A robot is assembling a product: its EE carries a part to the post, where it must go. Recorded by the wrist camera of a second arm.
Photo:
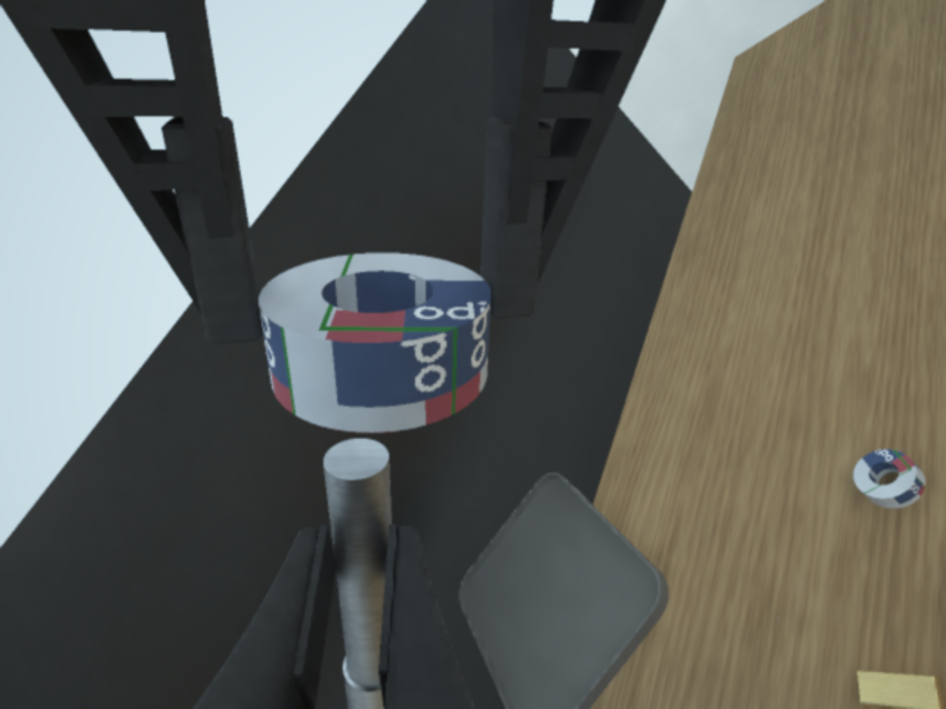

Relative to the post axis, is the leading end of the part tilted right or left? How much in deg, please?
0.0°
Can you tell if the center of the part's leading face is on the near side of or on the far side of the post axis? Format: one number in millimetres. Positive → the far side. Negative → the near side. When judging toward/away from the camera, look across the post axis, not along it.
-2.1
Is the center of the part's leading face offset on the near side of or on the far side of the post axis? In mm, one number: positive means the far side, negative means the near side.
-2.1
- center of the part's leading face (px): (382, 370)
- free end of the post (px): (356, 458)
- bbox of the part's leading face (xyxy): [272, 325, 486, 433]
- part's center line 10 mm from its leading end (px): (379, 314)
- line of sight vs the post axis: 51.2°
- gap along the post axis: 19.0 mm
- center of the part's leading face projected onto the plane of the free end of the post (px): (386, 462)
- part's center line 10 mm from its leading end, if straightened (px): (379, 314)
